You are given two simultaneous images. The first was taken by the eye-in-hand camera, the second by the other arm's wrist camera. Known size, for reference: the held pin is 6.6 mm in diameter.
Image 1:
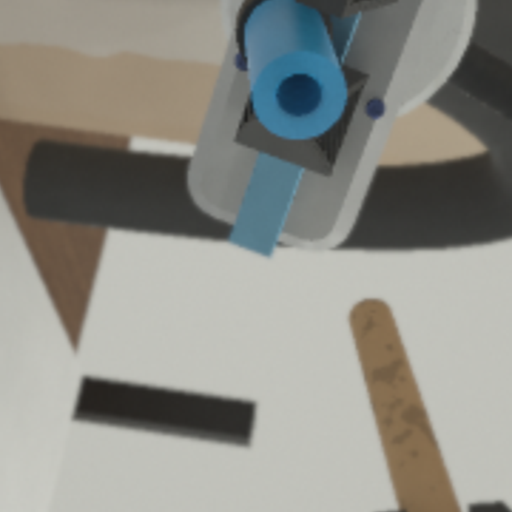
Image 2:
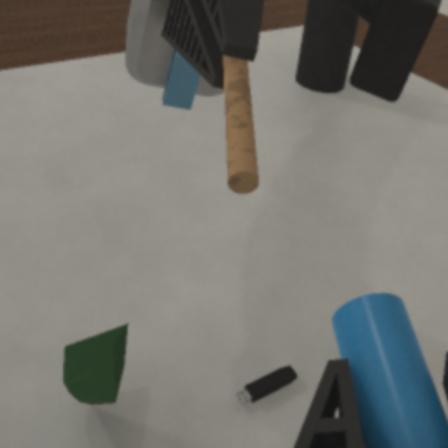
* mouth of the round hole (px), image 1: (299, 96)
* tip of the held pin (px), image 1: (370, 317)
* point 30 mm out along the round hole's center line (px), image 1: (321, 185)
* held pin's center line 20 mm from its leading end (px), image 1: (395, 399)
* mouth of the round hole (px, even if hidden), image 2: (368, 314)
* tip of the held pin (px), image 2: (243, 182)
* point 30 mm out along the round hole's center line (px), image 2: (333, 205)
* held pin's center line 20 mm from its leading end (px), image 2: (239, 123)
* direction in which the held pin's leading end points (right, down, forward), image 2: [0.11, 0.69, -0.72]
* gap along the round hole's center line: 26 mm
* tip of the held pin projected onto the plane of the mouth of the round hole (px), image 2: (260, 287)
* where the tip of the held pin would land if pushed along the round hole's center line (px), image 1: (346, 227)
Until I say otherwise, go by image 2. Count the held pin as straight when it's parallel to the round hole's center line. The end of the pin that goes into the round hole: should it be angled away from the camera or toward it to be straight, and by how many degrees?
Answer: Away from the camera, 2°
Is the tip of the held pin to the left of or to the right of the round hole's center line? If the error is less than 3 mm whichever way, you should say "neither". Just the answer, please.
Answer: left
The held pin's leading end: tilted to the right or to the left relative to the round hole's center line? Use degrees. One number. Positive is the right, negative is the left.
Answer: -4
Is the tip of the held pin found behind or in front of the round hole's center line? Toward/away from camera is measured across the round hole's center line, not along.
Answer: in front
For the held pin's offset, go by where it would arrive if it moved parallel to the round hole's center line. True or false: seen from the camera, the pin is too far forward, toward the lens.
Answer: True
